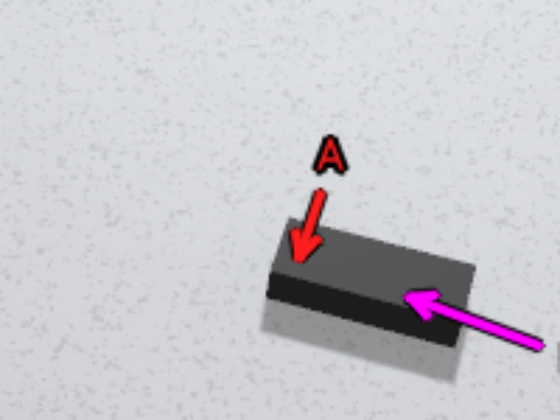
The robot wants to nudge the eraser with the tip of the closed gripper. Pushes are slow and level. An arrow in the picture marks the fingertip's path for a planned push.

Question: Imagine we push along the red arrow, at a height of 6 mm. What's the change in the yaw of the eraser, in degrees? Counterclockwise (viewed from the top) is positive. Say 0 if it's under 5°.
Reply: 22
